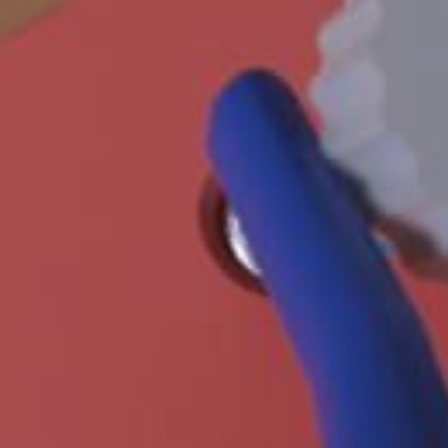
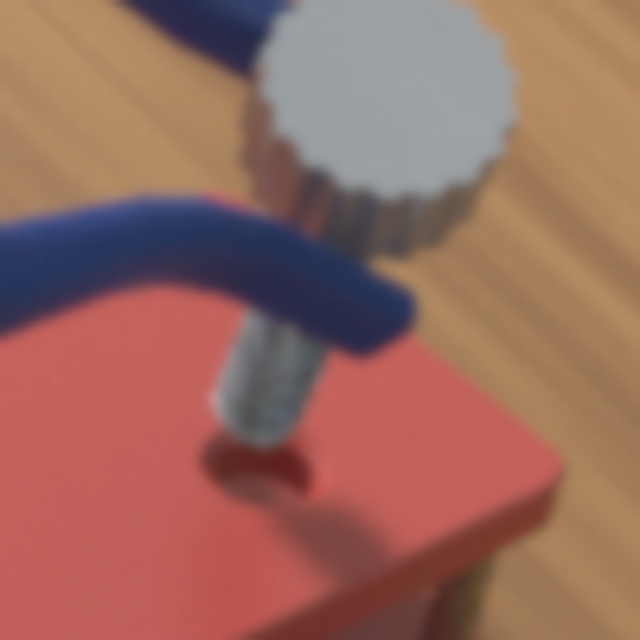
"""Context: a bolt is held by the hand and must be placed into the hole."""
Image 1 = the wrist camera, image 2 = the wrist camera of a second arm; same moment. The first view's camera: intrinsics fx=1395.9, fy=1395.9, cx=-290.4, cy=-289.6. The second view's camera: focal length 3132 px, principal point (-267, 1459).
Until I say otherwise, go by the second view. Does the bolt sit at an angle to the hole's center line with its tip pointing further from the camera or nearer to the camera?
Further
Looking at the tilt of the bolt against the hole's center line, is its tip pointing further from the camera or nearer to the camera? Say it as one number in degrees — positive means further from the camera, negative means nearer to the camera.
18
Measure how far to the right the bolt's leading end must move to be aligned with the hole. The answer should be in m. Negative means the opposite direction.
0.0016
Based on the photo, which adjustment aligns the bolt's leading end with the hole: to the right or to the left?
Right
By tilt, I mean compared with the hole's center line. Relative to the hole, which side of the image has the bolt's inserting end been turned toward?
Left
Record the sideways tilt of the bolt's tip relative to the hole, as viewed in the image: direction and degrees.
Left, 7°
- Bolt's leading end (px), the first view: (281, 231)
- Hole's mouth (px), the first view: (277, 220)
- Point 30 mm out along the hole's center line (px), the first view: (266, 139)
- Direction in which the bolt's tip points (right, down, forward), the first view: [0.02, 0.49, 0.87]
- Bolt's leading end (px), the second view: (258, 406)
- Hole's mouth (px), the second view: (265, 464)
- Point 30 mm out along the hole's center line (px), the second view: (327, 156)
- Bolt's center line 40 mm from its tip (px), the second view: (384, 97)
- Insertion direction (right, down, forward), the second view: [-0.02, 0.55, 0.83]
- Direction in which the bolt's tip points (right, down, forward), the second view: [-0.07, 0.24, 0.97]
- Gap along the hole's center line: 0.0062 m
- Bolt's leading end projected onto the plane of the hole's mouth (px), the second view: (246, 466)
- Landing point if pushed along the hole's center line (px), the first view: (282, 243)
